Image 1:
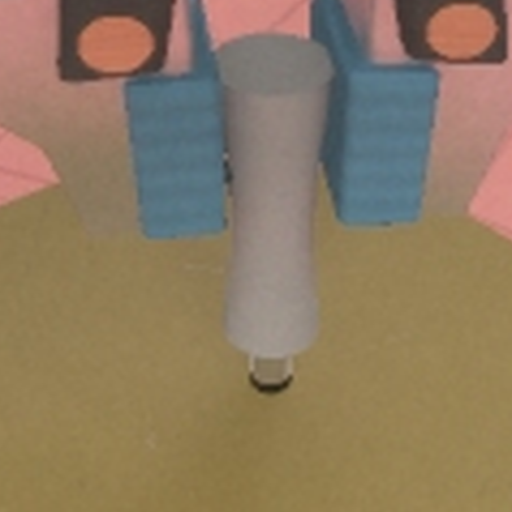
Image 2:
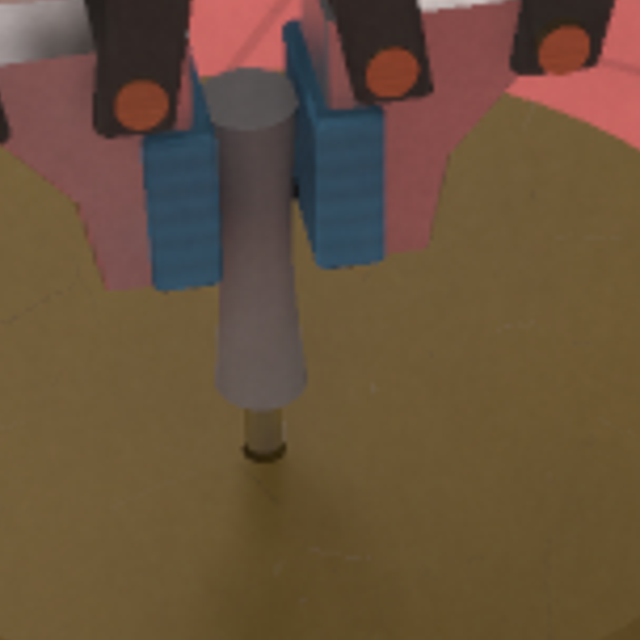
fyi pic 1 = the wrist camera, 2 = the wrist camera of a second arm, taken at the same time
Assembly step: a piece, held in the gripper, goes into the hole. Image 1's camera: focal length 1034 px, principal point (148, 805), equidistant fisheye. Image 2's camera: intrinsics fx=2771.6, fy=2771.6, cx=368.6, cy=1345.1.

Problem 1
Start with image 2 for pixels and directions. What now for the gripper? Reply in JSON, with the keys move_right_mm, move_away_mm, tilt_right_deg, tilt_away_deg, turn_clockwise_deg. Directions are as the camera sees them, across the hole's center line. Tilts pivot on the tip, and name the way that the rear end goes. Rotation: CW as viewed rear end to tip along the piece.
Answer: {"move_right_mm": 0.0, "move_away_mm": 0.0, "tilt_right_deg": 0, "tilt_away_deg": 0, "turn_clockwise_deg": 0}
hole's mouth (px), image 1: (270, 377)
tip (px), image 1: (270, 370)
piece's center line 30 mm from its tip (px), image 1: (272, 140)
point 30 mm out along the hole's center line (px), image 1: (272, 150)
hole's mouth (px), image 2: (264, 448)
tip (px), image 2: (264, 440)
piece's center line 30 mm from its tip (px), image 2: (251, 175)
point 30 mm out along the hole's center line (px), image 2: (252, 186)
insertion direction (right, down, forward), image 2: [0.01, 0.53, 0.85]
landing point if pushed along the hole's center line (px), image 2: (264, 448)
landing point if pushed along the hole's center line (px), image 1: (270, 377)
